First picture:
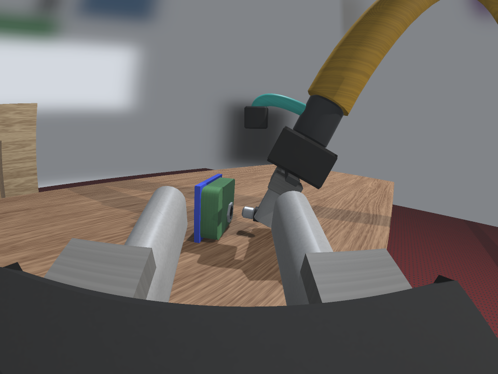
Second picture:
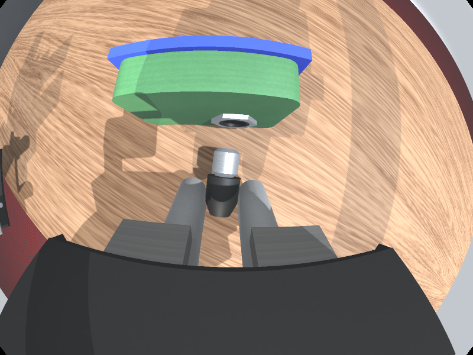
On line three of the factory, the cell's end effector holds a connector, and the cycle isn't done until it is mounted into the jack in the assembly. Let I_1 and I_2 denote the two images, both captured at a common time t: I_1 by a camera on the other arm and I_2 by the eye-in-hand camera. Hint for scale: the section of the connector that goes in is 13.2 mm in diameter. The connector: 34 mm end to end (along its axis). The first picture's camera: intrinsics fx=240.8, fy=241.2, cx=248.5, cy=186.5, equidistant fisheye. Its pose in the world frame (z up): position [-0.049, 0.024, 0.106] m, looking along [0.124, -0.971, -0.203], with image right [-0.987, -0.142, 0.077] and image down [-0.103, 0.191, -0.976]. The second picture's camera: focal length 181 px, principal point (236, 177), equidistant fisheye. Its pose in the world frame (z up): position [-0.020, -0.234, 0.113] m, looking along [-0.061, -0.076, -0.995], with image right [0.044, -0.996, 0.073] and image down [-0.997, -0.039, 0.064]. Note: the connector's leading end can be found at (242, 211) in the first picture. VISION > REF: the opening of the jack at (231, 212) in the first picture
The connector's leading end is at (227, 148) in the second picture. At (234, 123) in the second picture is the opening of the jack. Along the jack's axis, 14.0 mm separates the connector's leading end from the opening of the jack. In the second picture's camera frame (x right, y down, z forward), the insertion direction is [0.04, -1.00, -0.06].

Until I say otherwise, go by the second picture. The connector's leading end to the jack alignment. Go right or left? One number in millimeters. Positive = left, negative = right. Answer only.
-2.8

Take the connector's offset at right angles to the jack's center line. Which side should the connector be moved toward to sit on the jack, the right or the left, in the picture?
right

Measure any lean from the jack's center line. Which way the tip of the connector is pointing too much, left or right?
It points too much to the right.

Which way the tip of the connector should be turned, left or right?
It should be turned to the left.

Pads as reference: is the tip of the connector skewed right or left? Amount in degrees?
5° right

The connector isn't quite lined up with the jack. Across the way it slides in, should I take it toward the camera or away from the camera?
away

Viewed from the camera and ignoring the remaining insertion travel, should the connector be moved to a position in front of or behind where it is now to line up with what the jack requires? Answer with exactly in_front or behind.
behind

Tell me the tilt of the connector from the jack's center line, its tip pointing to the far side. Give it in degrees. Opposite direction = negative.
-3

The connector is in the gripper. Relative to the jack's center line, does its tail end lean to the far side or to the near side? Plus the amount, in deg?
3° to the far side
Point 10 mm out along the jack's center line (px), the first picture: (239, 213)
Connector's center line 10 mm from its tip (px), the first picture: (251, 213)
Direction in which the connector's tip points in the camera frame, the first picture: [-0.97, -0.16, 0.19]
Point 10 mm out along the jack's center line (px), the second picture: (233, 142)
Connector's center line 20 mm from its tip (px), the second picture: (222, 187)
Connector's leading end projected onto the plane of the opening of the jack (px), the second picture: (228, 121)
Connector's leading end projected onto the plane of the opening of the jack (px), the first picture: (230, 210)
